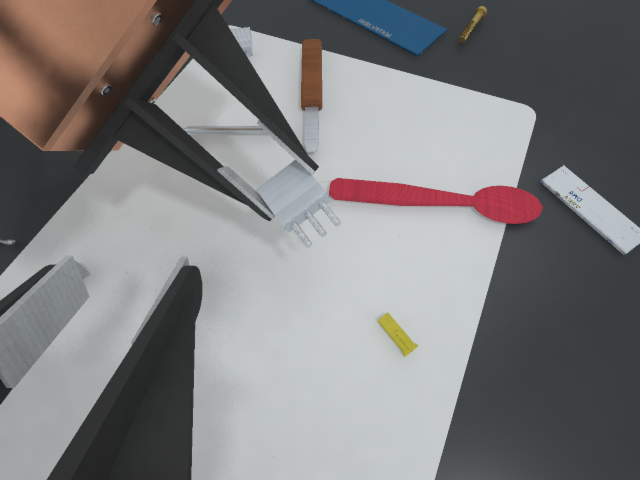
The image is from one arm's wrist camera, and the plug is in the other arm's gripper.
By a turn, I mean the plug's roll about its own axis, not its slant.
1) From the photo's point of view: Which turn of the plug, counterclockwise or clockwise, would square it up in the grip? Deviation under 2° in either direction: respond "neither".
Counterclockwise
